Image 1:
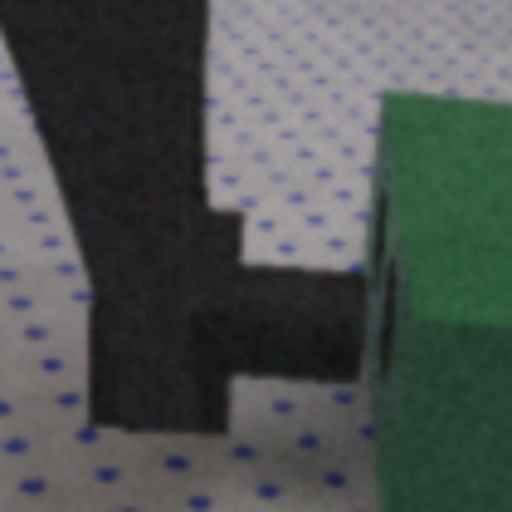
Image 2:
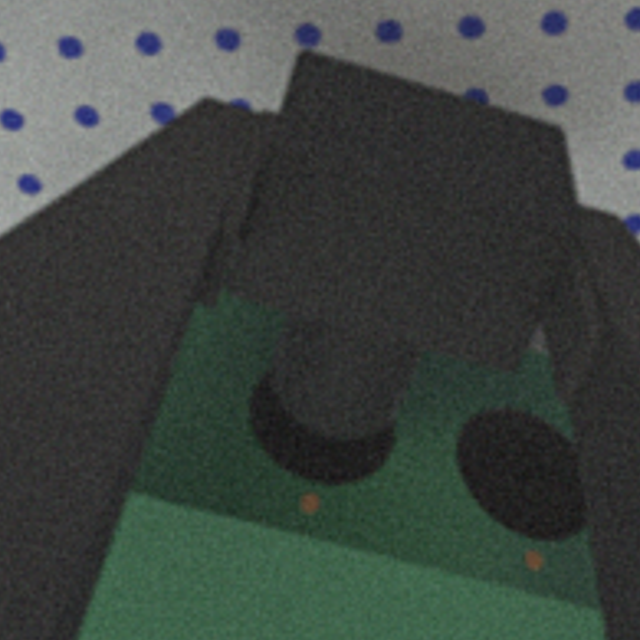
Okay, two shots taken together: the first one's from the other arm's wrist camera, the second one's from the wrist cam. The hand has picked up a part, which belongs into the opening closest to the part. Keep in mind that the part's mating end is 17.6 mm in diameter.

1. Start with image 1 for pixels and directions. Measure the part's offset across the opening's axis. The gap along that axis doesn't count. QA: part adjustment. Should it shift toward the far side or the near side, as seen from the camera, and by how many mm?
Near side, 1.3 mm
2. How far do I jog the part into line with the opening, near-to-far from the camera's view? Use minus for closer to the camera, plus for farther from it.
-1.3 mm
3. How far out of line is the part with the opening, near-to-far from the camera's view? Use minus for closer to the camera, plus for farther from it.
+1.3 mm
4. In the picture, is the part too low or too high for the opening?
It's too low in the picture.
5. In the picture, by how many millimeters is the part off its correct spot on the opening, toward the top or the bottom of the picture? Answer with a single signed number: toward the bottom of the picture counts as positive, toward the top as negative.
+1.8 mm
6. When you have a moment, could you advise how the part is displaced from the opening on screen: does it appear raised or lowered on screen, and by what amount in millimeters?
Lowered, 1.8 mm
